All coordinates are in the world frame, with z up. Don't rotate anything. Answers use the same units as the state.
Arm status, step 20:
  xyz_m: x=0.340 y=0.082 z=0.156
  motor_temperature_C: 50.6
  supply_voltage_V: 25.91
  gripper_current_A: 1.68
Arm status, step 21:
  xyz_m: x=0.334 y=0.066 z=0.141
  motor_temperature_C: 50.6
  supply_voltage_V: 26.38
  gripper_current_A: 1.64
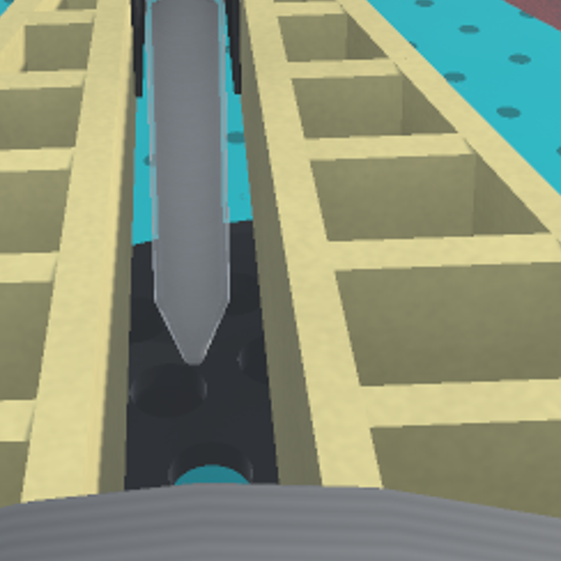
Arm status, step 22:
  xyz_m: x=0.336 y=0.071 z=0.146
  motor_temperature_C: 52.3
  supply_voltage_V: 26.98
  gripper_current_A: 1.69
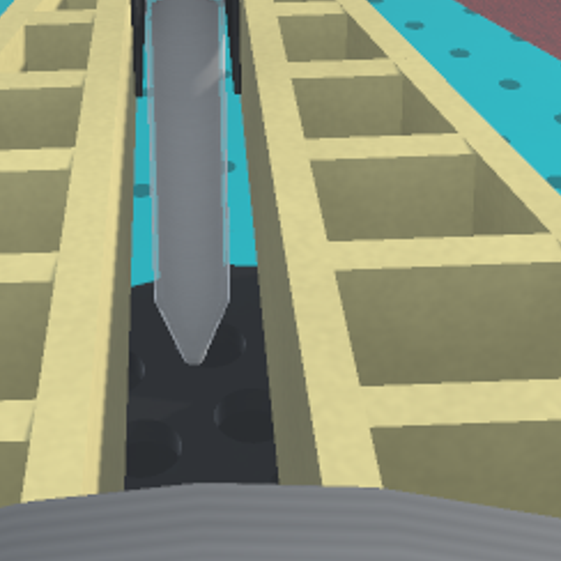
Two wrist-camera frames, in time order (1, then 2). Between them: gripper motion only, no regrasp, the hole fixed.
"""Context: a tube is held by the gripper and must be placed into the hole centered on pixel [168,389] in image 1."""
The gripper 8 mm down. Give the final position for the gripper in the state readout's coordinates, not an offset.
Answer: x=0.336 y=0.071 z=0.138
